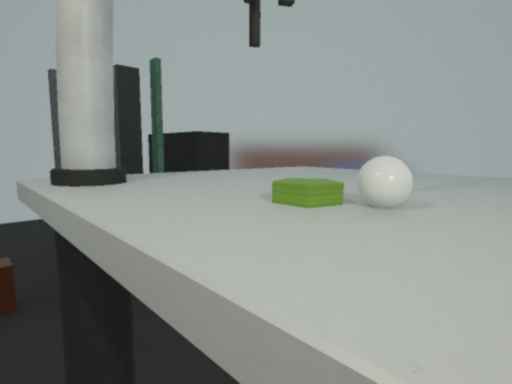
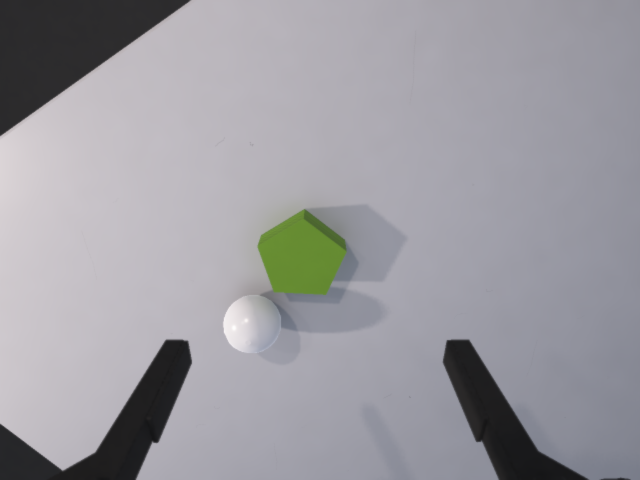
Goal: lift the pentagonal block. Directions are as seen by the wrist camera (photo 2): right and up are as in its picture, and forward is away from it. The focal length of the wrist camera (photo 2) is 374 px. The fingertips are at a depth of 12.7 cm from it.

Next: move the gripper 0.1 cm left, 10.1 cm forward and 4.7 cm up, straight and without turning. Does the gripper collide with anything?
No.

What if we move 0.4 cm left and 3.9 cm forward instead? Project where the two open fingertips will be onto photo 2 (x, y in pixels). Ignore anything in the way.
(212, 324) and (405, 324)

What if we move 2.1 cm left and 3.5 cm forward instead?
(170, 326) and (369, 326)

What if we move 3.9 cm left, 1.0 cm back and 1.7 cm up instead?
(54, 307) and (330, 306)

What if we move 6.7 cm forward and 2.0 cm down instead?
(235, 352) and (401, 352)

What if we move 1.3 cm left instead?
(152, 351) and (405, 350)

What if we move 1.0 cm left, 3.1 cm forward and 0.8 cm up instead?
(192, 310) and (396, 310)

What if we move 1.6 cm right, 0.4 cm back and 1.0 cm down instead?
(236, 383) and (497, 382)

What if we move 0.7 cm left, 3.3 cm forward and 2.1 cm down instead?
(201, 377) and (402, 377)
